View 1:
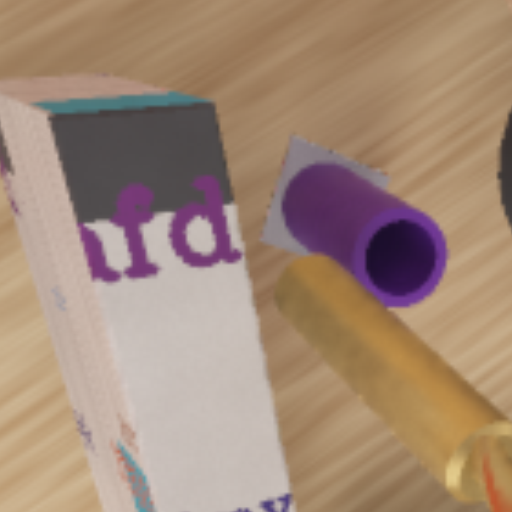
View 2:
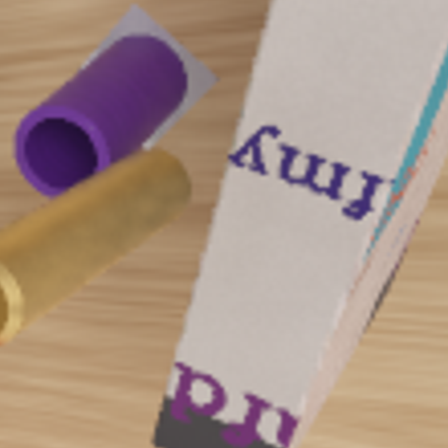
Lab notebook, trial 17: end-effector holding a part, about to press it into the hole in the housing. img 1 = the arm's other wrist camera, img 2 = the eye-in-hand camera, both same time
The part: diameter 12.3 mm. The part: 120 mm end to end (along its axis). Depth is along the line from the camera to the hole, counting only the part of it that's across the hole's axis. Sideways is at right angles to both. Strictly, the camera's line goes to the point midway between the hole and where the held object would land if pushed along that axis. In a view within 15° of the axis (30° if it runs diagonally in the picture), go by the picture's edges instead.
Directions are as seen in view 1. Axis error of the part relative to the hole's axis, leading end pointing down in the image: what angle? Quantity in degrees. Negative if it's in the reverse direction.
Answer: -8.8

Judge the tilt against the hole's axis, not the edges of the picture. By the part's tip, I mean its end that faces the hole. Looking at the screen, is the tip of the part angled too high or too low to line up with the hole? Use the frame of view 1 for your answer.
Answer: Too high

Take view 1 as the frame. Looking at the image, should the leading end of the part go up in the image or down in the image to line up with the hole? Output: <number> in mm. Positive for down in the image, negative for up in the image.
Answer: -1

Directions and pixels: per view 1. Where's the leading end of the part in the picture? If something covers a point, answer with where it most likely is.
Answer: (309, 287)

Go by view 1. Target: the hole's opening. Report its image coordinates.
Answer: (401, 258)

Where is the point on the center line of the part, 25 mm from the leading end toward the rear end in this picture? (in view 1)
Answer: (384, 362)

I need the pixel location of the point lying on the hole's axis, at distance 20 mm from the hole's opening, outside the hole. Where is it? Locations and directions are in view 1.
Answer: (455, 295)

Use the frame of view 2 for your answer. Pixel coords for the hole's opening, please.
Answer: (60, 154)

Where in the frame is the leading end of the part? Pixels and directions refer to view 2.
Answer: (155, 184)

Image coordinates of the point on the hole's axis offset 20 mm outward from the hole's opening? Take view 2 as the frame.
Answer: (2, 207)

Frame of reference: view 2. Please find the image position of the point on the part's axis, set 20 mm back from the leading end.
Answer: (97, 222)

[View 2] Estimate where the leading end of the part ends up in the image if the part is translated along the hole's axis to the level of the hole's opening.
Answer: (159, 179)

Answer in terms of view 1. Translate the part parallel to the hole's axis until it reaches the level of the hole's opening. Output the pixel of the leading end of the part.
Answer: (304, 284)

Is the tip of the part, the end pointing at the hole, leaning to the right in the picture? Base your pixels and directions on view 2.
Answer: Yes

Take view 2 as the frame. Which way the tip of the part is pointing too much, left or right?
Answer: It points too much to the right.

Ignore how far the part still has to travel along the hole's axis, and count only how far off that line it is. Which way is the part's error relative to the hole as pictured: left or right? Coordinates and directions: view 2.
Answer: Right

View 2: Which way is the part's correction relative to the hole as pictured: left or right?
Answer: Left

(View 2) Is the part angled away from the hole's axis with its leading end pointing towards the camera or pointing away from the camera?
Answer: Away
